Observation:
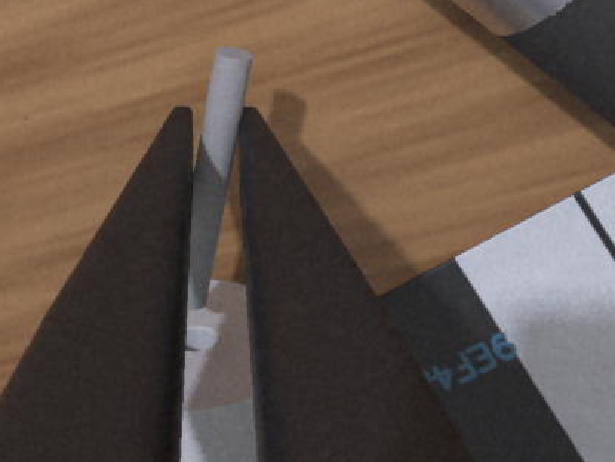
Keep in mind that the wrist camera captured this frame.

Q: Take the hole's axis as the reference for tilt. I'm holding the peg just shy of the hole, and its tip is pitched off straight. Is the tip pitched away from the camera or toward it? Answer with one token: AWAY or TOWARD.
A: AWAY

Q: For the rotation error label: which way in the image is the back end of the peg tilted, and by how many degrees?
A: Right, 13°

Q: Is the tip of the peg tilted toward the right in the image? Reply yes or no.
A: no

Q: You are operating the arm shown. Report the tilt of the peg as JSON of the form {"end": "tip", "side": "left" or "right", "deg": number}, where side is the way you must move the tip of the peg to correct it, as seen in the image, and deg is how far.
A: {"end": "tip", "side": "right", "deg": 13}
